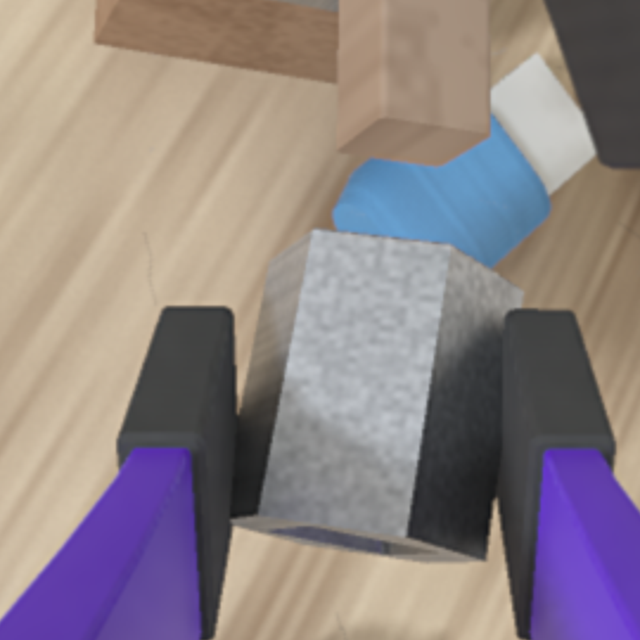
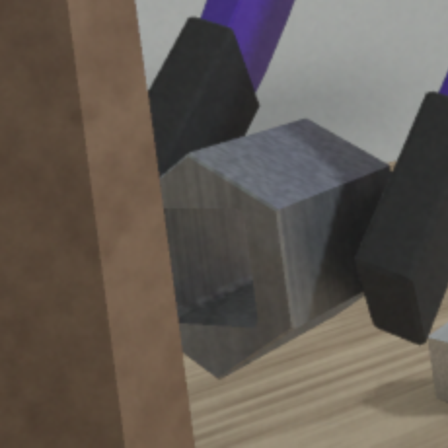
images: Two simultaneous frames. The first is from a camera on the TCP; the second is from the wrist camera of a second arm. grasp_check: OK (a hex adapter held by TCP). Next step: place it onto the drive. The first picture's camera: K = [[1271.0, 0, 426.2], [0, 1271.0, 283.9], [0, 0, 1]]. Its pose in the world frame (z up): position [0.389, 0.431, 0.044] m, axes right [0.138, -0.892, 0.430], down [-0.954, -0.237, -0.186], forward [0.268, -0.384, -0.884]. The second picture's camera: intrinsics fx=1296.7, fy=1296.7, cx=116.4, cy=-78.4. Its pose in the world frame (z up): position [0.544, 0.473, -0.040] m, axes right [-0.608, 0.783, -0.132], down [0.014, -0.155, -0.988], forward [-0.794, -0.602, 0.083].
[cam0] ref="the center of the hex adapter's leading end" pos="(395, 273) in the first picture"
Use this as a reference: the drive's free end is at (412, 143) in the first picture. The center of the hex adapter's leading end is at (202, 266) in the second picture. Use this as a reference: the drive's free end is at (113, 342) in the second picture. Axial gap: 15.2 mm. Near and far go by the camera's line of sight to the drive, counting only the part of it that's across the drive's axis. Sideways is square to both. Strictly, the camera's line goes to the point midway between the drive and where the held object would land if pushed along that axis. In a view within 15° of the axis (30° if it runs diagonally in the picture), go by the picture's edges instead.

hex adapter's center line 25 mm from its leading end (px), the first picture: (352, 526)
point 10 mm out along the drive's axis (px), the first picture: (412, 235)
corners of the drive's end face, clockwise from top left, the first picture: (334, 152), (381, 116), (494, 134), (440, 167)
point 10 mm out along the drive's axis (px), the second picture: (157, 317)
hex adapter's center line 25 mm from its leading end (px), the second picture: (314, 219)
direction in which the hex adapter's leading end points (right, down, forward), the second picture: [-0.62, 0.04, -0.78]
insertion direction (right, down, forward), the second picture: [-0.48, -0.01, -0.88]
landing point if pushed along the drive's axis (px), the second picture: (139, 299)
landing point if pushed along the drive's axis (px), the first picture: (396, 126)
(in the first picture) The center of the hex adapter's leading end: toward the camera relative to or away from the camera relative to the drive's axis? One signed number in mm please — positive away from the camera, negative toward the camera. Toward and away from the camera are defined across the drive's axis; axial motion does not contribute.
-5.4
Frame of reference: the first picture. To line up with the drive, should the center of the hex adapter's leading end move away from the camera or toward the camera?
away
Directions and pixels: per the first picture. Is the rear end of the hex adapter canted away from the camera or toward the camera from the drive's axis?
toward
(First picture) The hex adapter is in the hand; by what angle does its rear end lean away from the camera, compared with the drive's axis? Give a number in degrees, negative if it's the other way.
-5
